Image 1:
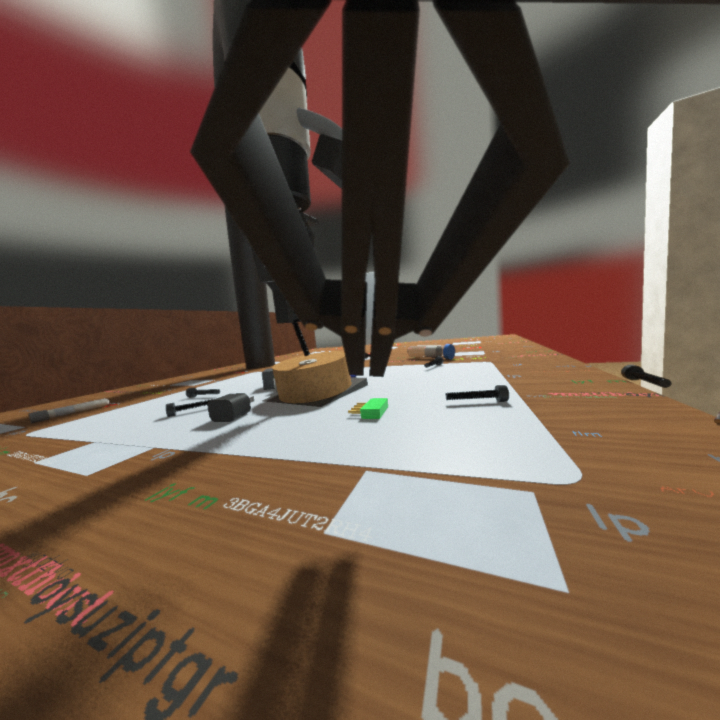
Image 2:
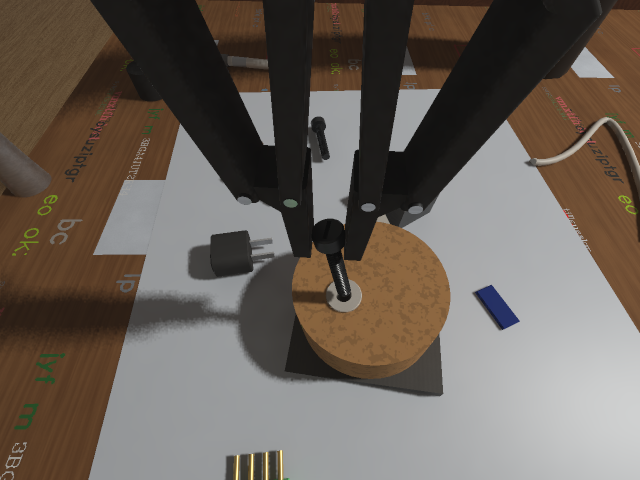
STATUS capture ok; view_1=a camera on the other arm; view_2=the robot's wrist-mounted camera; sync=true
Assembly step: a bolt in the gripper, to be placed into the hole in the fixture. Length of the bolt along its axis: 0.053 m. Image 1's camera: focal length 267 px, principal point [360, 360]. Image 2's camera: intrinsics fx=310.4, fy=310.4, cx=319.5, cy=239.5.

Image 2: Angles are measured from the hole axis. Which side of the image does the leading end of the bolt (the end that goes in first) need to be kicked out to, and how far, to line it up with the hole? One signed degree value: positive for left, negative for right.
7°
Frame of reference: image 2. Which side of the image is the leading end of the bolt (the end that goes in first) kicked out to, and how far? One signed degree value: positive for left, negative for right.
-7°
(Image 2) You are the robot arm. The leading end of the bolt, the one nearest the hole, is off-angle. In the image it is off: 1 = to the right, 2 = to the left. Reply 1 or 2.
1
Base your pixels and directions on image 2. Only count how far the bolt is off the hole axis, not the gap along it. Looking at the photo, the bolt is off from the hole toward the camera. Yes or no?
Yes
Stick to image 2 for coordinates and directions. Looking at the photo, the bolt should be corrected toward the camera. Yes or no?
No
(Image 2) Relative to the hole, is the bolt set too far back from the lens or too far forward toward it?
Too far forward toward the lens, 1.1 mm.
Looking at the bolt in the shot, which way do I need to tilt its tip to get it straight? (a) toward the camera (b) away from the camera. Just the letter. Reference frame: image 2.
b
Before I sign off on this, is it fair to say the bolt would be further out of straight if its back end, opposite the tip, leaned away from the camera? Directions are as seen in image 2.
Yes
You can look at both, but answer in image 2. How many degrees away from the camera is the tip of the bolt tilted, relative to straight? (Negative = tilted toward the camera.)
-7°
